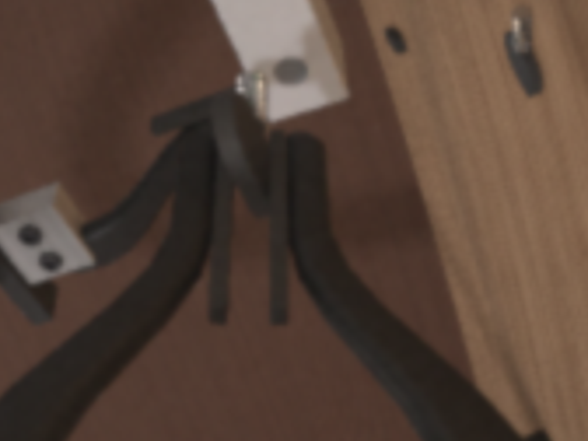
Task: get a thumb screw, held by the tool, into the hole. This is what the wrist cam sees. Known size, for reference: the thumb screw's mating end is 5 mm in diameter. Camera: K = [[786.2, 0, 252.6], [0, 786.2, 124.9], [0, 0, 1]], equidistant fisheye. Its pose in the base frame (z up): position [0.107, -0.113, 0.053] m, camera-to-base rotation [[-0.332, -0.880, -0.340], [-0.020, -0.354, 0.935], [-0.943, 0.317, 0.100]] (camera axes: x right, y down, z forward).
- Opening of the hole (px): (290, 71)
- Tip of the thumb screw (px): (252, 82)
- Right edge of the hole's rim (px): (308, 72)
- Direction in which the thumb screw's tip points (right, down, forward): [0.02, -0.58, 0.82]
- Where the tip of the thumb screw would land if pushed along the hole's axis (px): (252, 72)
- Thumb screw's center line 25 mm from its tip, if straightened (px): (247, 188)
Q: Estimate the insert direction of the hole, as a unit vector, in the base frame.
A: [0.24, 0.96, -0.13]
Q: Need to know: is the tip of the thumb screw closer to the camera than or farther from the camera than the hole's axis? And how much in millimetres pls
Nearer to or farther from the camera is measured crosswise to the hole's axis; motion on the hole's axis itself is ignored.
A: Farther, 0.2 mm
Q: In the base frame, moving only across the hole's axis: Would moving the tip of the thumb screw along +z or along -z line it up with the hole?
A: -z
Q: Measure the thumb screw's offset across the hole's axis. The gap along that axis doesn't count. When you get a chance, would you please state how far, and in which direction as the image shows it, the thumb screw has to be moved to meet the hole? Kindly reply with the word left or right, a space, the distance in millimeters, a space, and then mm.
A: right 6.0 mm
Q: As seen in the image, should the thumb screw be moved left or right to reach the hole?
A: Right
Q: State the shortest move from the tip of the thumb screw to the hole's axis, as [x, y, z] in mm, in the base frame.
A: [-1.8, -0.3, -5.7]
